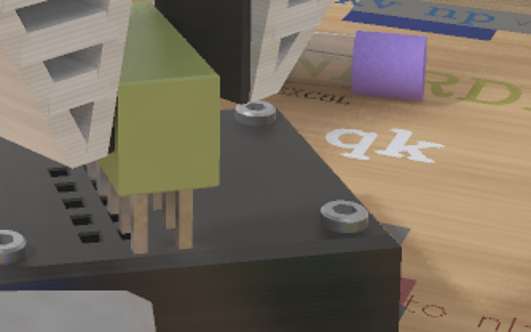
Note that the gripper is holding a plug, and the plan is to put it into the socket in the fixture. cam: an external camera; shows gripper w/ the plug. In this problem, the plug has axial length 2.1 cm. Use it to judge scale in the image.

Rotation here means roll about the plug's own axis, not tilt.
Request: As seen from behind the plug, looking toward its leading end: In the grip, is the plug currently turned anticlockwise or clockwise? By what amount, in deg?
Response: 30 degrees clockwise
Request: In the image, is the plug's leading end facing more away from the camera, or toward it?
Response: away
